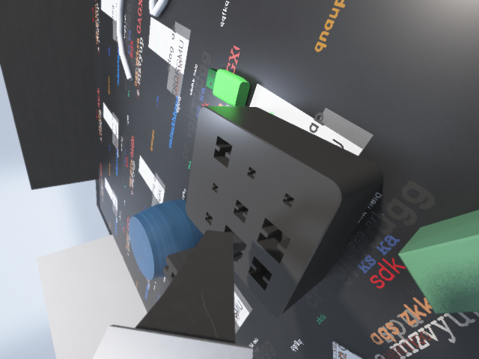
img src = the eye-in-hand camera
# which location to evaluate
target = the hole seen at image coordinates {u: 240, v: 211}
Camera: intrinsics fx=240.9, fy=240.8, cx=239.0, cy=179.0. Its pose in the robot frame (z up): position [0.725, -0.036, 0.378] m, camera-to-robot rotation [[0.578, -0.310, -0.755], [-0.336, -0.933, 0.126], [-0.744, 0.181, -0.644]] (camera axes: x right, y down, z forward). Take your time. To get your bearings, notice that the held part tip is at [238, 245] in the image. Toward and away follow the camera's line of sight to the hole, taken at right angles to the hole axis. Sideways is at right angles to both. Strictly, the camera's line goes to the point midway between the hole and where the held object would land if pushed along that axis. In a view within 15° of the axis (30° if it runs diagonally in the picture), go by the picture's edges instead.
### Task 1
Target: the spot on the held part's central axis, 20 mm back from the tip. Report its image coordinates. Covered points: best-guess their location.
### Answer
[199, 260]
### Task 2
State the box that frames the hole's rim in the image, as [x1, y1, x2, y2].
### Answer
[233, 199, 248, 223]
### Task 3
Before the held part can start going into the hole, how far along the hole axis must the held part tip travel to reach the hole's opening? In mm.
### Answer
11 mm
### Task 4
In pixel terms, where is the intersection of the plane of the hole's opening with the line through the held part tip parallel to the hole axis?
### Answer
[255, 237]
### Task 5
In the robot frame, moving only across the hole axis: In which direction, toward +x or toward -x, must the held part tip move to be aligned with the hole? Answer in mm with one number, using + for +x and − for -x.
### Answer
-4
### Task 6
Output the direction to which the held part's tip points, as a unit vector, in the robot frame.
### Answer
[-0.10, -0.08, -0.99]
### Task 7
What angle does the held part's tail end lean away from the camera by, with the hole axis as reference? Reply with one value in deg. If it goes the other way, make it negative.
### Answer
-6.4
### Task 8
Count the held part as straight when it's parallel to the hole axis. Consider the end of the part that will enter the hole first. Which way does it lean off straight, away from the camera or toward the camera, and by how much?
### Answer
Away from the camera, 6.4°
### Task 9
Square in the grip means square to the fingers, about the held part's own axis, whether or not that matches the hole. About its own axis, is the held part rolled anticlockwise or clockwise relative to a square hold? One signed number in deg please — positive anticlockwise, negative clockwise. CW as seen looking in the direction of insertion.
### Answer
-0.1
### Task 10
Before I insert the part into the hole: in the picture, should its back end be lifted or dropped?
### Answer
Dropped
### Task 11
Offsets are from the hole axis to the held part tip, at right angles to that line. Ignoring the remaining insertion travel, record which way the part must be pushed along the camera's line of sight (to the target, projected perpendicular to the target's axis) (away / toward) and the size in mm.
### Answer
Away, 3 mm
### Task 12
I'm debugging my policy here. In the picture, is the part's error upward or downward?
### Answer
Downward
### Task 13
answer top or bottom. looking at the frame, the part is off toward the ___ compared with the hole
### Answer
bottom
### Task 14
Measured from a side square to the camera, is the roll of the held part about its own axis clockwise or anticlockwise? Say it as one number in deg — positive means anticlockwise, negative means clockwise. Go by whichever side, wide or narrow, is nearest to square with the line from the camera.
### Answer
+35.1
